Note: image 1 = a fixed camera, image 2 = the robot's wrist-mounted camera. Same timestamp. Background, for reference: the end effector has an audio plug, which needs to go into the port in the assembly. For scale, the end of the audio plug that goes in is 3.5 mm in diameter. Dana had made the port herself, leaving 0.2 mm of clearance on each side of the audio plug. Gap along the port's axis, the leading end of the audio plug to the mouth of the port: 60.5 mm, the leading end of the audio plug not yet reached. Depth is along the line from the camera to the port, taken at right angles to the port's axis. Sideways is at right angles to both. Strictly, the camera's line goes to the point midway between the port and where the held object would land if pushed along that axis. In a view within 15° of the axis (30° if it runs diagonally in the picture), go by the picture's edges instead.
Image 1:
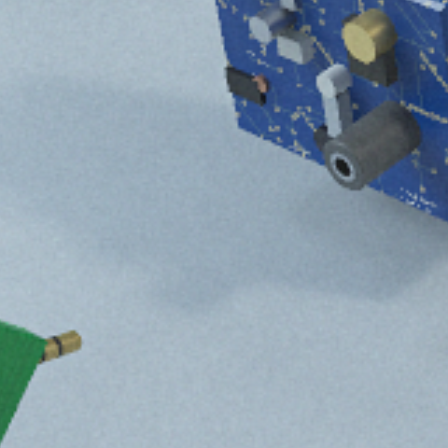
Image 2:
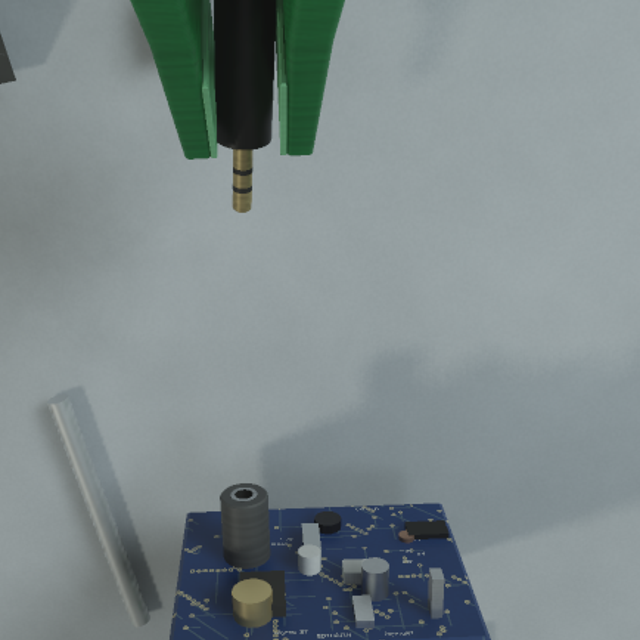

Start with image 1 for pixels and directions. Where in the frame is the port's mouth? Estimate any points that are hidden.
[342, 166]
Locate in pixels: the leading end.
[77, 339]
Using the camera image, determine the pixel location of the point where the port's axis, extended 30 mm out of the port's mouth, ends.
[221, 255]
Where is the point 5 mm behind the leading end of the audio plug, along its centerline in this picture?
[52, 348]
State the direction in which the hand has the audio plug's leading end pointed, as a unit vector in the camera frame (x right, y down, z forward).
[0.73, -0.19, 0.65]
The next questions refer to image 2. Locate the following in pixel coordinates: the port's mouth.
[243, 494]
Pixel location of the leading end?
[242, 209]
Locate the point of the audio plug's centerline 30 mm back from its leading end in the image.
[244, 44]
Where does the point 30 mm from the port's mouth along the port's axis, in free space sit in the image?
[237, 362]
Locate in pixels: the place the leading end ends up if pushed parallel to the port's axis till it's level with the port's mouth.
[255, 497]
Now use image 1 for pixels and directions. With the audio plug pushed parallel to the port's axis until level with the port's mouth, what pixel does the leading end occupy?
[331, 155]
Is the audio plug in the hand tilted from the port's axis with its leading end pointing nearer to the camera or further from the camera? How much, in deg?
further, 8 deg
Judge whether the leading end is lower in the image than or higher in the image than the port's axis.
higher
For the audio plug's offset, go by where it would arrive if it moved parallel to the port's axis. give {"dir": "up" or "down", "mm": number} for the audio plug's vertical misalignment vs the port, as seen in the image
{"dir": "up", "mm": 2.7}
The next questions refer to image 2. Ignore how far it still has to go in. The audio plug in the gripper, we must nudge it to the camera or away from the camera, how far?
Away from the camera, 1.5 mm.
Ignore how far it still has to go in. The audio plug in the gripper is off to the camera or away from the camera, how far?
To the camera, 1.5 mm.
